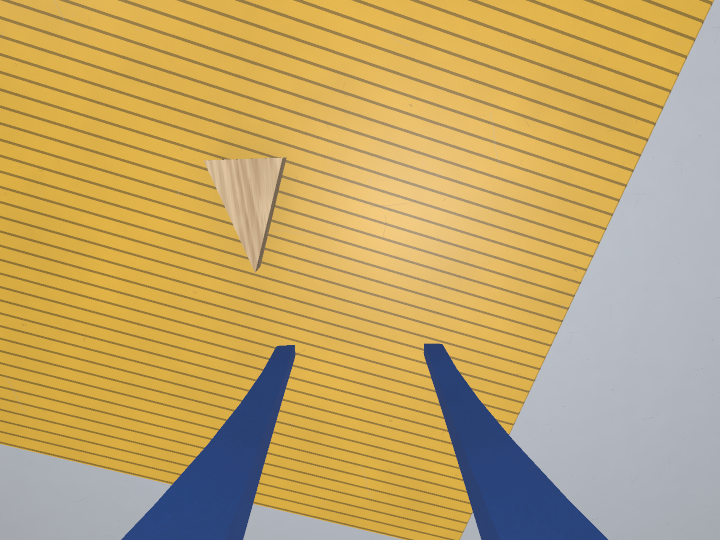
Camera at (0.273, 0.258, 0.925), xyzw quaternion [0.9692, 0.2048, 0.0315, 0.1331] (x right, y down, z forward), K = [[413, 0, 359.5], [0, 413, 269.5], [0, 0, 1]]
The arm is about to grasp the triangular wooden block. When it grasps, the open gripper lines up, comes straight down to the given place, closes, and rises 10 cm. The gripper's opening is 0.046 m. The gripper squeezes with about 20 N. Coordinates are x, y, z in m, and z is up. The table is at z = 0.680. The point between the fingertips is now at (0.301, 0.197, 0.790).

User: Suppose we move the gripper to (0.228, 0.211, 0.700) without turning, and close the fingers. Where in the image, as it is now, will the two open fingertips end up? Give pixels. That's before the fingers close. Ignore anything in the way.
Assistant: (202, 200) and (287, 199)

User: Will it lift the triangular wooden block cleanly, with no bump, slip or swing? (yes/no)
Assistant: no

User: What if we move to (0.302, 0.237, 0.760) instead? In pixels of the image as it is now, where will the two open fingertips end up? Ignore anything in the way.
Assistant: (344, 232) and (458, 231)
